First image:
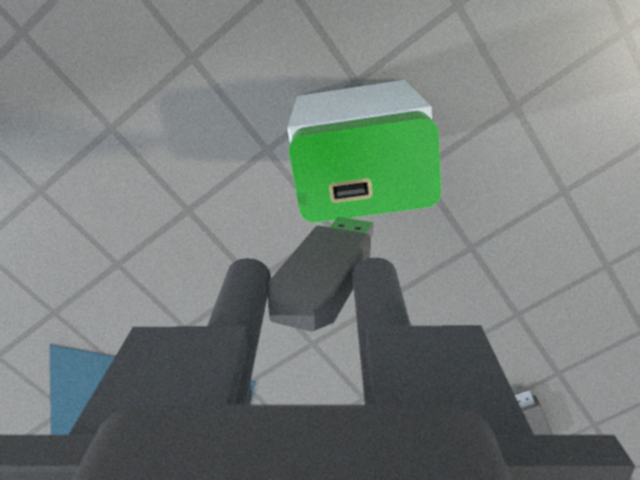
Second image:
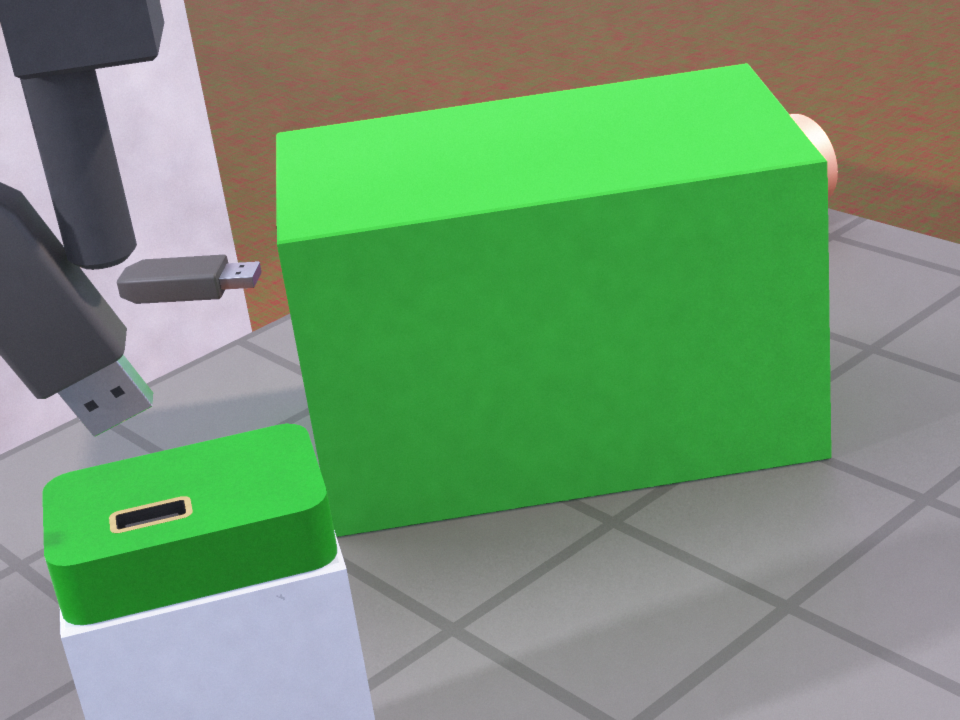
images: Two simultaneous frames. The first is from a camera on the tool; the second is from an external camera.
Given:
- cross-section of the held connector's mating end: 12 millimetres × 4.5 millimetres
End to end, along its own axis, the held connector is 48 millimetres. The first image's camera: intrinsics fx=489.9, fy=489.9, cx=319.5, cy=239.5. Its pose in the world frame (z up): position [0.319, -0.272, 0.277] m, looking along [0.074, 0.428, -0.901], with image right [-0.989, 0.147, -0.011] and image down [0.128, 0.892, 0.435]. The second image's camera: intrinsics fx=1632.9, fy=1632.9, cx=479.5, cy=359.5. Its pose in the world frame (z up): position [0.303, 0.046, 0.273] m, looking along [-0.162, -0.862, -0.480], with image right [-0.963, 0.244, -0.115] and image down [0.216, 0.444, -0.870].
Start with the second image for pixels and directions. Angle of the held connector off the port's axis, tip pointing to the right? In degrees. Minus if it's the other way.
21.5
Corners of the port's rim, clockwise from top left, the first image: (332,186), (367,181), (369,195), (334,199)
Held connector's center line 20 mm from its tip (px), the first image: (333,256)
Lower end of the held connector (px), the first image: (355,225)
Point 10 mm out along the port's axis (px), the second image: (138,468)
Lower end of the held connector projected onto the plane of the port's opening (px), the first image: (351,199)
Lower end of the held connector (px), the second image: (124,415)

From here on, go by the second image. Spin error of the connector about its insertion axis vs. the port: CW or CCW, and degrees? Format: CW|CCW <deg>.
CW 7.8

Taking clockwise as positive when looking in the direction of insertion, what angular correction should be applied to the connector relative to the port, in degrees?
-7.8°
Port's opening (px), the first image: (350,190)
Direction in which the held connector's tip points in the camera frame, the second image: [0.46, 0.72, 0.52]

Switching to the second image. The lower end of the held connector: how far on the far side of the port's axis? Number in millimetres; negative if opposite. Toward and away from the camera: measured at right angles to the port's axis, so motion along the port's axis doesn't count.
-3

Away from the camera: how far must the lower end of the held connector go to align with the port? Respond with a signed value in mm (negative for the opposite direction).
3
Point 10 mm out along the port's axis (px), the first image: (352,200)
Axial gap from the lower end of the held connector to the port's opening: 23 mm
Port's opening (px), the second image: (150,514)
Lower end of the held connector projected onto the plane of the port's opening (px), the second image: (152,524)
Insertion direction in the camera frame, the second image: [0.11, 0.87, 0.48]
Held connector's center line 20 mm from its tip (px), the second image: (55,330)
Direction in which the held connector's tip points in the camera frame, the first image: [0.37, -0.46, 0.80]
